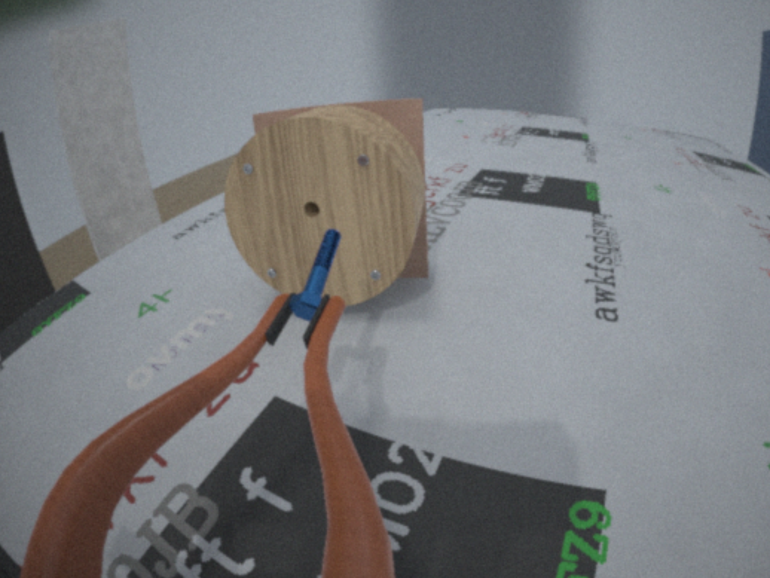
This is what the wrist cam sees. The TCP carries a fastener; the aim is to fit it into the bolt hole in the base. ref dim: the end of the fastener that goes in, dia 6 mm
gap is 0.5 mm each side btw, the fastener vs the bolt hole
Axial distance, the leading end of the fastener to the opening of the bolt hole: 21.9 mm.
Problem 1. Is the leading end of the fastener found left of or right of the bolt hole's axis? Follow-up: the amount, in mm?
right, 16 mm

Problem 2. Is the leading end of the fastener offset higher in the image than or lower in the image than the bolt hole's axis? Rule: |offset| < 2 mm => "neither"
neither

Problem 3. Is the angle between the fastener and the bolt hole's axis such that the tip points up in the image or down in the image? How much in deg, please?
up, 18°

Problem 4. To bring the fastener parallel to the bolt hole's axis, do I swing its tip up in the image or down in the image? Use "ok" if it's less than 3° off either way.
down
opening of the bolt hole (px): [311, 209]
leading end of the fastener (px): [333, 234]
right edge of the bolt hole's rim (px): [319, 209]
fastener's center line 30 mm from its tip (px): [307, 307]
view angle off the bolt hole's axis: 31°
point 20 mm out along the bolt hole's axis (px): [292, 230]
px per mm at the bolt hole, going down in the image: 2.3
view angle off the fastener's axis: 48°
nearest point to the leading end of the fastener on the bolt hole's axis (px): [290, 233]
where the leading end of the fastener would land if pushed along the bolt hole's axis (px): [350, 210]
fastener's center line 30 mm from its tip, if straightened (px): [301, 282]
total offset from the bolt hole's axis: 16 mm
